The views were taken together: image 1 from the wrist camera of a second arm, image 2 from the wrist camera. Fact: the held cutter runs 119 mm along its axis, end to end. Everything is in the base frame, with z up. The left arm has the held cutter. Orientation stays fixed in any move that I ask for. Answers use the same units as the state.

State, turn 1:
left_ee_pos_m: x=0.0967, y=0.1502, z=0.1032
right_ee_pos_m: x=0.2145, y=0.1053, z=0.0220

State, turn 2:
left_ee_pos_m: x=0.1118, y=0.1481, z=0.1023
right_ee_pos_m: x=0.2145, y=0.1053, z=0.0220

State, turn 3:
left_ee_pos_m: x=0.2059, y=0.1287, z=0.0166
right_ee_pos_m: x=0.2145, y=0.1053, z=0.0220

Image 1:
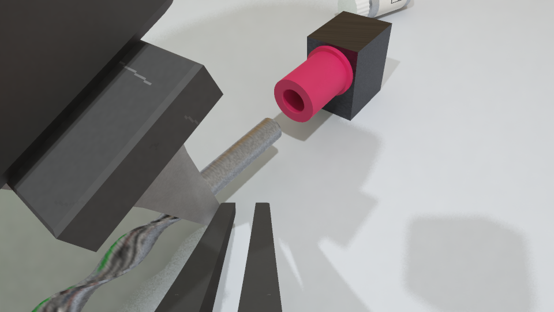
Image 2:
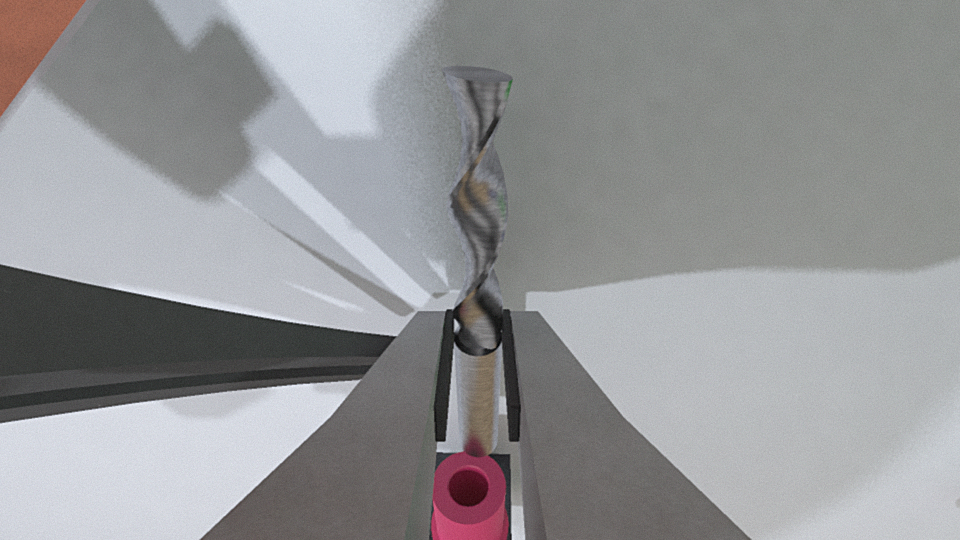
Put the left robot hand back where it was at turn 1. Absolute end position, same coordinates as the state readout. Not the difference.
x=0.0967, y=0.1502, z=0.1032
